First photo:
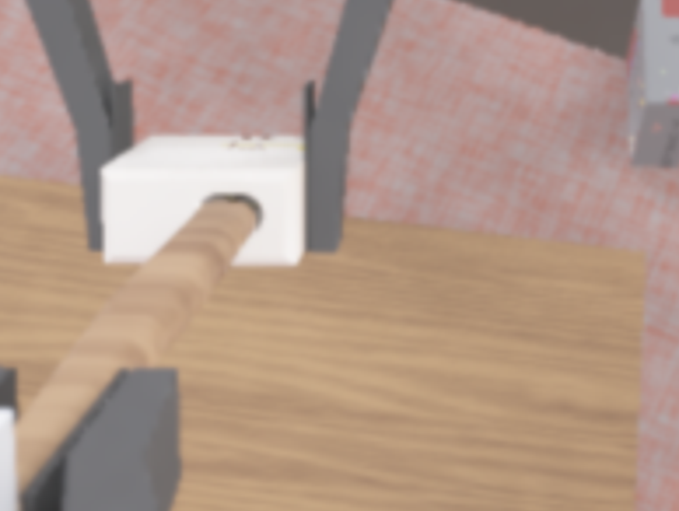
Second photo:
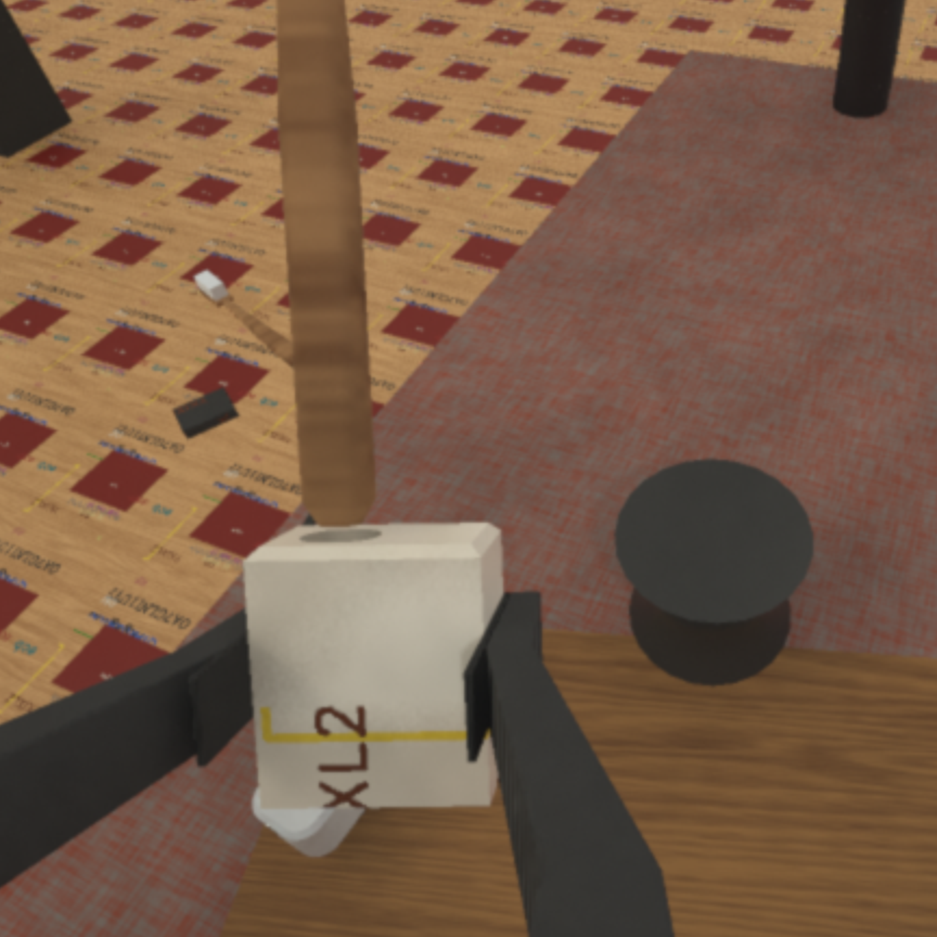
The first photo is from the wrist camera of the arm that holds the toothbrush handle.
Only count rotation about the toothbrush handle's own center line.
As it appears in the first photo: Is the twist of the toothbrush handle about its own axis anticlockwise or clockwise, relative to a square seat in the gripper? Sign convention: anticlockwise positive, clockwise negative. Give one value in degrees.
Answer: 0
